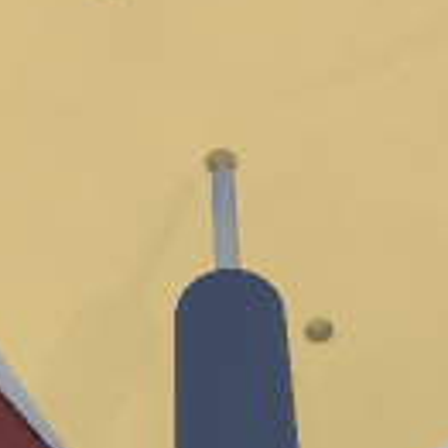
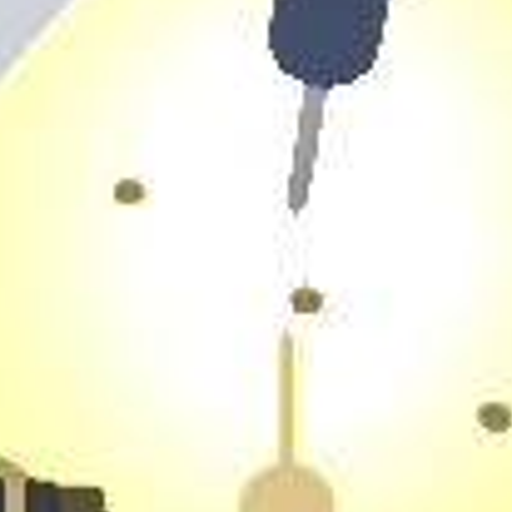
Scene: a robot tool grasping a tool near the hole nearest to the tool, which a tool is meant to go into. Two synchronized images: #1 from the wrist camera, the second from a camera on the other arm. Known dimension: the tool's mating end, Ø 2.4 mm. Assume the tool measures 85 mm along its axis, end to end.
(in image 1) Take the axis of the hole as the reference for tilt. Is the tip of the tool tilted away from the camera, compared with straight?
No

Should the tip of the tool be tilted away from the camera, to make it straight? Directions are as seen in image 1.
Yes

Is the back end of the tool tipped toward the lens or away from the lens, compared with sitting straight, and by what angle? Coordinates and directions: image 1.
Away from the lens, 3°

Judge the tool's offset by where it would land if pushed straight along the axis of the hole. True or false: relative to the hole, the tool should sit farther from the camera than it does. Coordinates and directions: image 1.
True
